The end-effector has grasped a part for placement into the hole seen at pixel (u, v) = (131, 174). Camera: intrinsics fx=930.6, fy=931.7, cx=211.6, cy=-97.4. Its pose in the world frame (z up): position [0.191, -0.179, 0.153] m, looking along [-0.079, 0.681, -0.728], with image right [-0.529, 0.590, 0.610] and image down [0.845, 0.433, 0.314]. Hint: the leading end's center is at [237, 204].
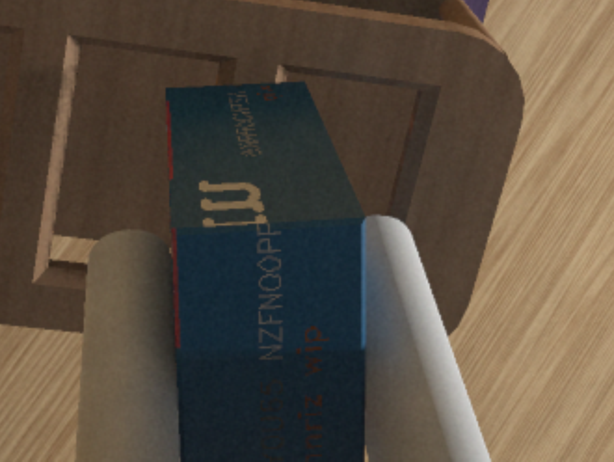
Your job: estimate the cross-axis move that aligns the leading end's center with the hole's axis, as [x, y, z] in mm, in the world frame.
[6.1, -11.7, -9.3]
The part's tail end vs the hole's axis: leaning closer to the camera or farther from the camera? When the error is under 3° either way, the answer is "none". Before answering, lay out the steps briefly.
If it were straight, the part would be seen about 34° from end-on
It's seen about 29° from end-on
Its tail end leans 34 - 29 = 5° closer to the camera, so its leading end points farther from the camera
=> Closer
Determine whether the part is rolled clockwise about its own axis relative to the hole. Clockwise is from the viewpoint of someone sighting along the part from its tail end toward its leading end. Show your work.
Across its leading end, its midline runs from [173, 208] to [301, 201]
Matched to the hole, that would run from [174, 196] to [300, 212]
So it's rolled about 11° counterclockwise
=> No
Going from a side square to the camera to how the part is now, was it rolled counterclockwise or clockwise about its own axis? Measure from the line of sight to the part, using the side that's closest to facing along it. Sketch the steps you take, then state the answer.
Across its leading end, its midline runs from [173, 208] to [301, 201]
Square to the camera, that would run from [174, 217] to [301, 192]
So it's rolled about 9° clockwise
=> Clockwise
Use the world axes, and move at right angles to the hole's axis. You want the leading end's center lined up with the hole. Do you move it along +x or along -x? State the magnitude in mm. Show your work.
Move right ≈ -15.7 mm, along [-0.56, 0.60, 0.57]
Move farther from the camera ≈ -3.6 mm, along [0.77, 0.62, 0.11]
x: -15.7 × -0.56 + -3.6 × 0.77 = 6.0 mm
=> 6.0 mm +x
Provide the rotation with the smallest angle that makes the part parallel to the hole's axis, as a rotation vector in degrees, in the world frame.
[-3, 4, 4]
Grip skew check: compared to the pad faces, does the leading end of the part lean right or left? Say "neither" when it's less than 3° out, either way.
neither
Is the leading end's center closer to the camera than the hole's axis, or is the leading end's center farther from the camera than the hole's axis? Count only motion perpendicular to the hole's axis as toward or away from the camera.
Farther
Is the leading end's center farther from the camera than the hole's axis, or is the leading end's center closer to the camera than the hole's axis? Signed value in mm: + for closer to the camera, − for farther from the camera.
-3.6
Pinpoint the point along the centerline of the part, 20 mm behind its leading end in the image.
[252, 281]
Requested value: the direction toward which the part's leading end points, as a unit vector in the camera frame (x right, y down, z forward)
[-0.07, -0.17, 0.98]
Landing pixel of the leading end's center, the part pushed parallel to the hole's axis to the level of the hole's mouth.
[235, 189]
